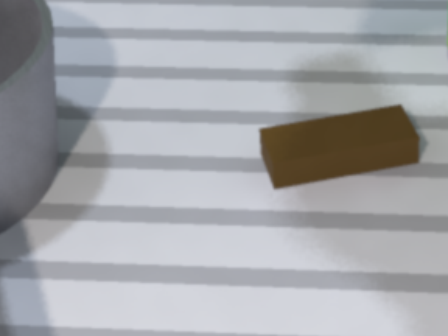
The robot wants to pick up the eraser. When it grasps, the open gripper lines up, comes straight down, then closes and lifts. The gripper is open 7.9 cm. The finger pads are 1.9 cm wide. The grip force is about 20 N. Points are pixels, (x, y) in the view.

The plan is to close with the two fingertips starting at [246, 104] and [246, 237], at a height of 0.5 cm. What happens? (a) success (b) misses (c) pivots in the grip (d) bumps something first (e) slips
e
